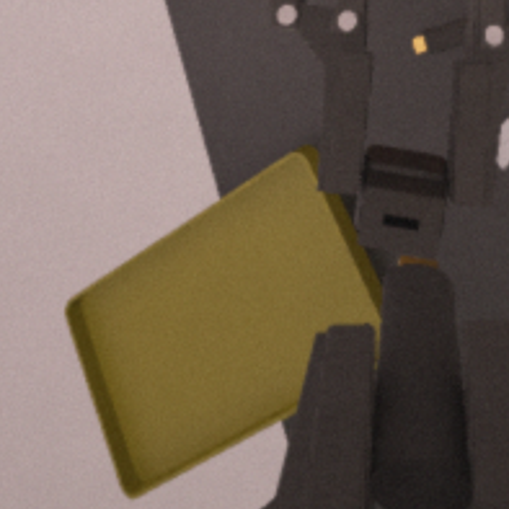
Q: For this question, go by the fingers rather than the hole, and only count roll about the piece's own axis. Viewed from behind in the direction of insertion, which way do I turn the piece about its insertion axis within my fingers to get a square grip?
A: Anticlockwise
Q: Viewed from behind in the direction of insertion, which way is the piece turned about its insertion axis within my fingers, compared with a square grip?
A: Clockwise
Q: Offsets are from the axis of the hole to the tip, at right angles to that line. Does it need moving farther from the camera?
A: No.
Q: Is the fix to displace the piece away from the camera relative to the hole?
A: No
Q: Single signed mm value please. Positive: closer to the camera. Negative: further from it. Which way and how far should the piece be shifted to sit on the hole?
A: 2.6
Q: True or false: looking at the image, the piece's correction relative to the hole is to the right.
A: False
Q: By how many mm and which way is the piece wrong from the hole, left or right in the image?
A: 3.9 mm right
